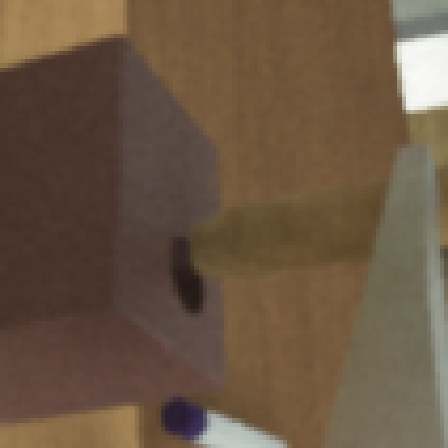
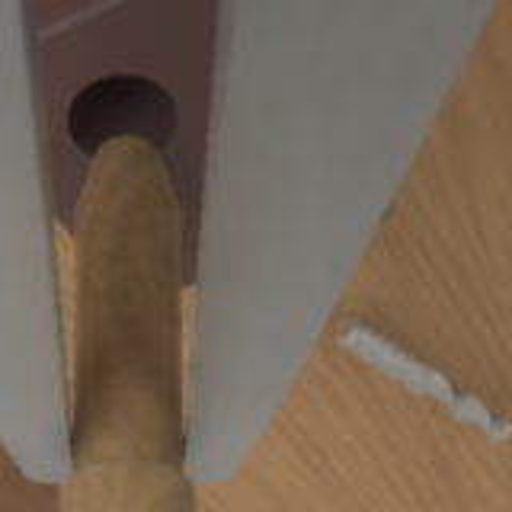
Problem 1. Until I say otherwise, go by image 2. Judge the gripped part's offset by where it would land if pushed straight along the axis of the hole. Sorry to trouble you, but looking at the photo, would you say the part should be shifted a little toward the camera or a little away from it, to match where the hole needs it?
toward

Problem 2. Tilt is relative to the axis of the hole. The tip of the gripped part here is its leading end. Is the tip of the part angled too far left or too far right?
Too far right
